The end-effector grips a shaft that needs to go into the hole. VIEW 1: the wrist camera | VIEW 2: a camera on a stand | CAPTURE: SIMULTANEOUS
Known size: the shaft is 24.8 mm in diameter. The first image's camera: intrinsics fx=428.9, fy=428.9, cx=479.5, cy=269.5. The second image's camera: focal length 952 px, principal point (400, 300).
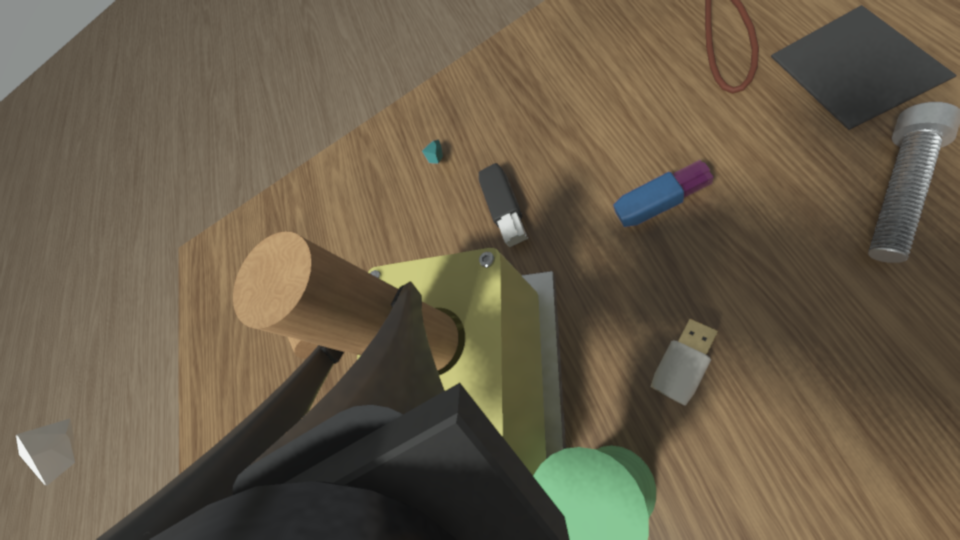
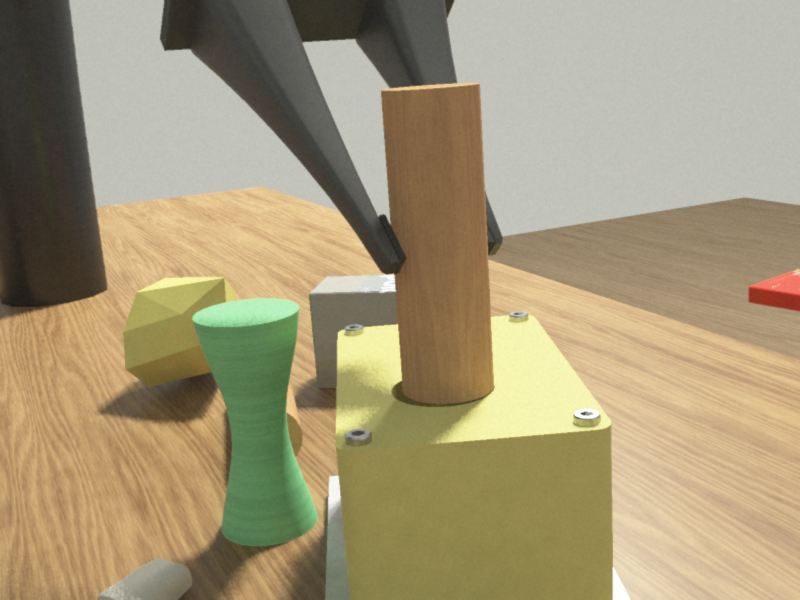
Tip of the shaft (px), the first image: (430, 340)
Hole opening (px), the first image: (433, 341)
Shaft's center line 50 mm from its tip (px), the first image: (349, 309)
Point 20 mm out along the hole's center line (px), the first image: (407, 330)
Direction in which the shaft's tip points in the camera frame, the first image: [0.39, 0.33, 0.86]
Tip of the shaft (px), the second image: (448, 387)
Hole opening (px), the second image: (442, 388)
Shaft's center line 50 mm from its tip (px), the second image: (437, 203)
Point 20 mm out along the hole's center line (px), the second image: (438, 316)
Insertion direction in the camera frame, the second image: [0.07, 0.97, 0.25]
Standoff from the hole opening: 0.2 mm
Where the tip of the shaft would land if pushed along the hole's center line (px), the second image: (448, 388)
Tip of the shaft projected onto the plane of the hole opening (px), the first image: (430, 341)
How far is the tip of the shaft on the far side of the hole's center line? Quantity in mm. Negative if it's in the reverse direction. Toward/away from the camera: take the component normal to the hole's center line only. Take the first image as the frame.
1.4
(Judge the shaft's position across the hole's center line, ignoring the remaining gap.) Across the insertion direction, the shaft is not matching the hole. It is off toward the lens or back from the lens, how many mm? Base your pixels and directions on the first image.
Back from the lens, 1.4 mm.
